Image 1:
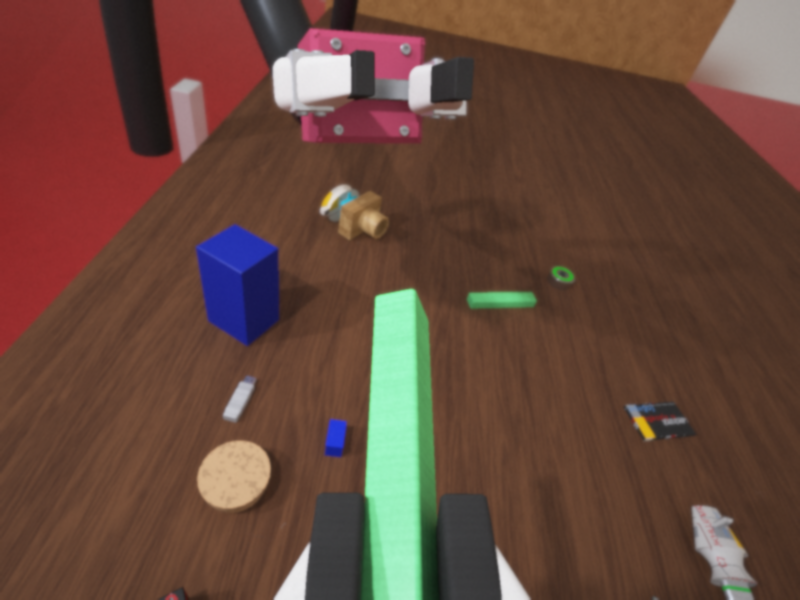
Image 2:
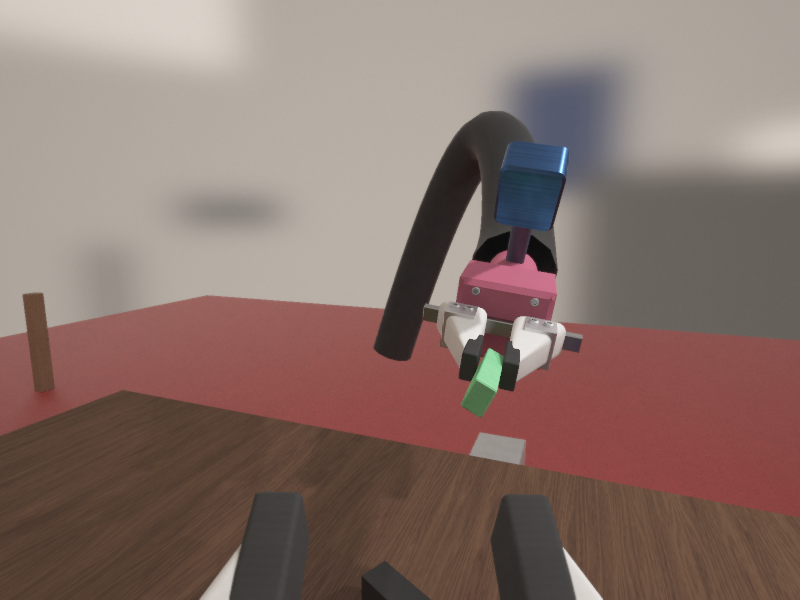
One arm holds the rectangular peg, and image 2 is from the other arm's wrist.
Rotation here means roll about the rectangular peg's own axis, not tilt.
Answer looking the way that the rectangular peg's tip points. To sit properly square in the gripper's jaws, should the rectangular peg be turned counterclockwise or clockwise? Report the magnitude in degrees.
clockwise, 18 deg
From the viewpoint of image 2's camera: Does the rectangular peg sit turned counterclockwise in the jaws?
no
